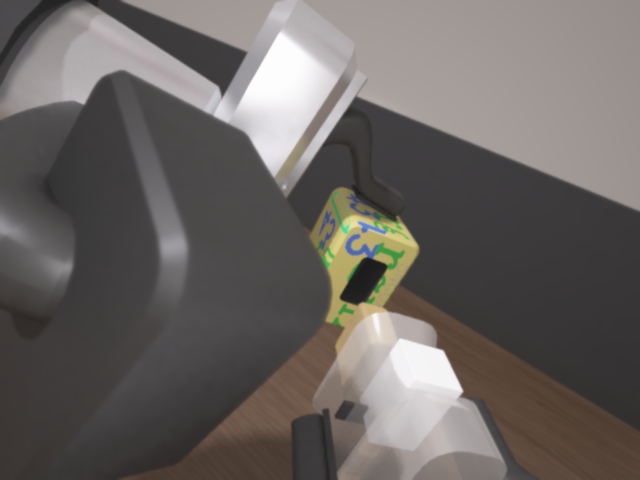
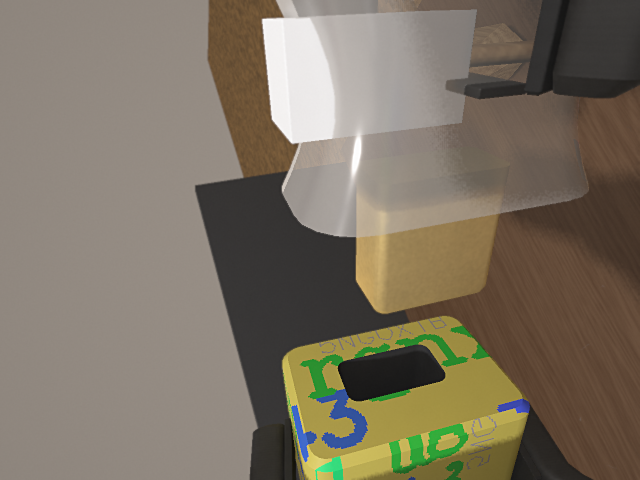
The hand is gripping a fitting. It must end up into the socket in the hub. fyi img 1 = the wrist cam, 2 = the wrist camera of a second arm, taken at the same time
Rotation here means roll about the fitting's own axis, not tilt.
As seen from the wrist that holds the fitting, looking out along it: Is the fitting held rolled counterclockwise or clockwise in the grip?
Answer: clockwise
